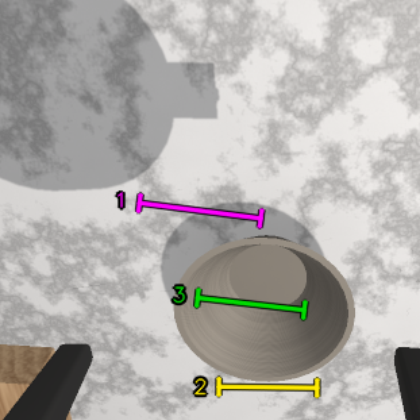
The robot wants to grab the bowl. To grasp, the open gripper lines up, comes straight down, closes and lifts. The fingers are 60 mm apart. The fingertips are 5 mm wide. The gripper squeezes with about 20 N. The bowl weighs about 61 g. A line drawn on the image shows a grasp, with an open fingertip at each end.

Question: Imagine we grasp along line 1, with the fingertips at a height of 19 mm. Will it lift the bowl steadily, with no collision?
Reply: No.
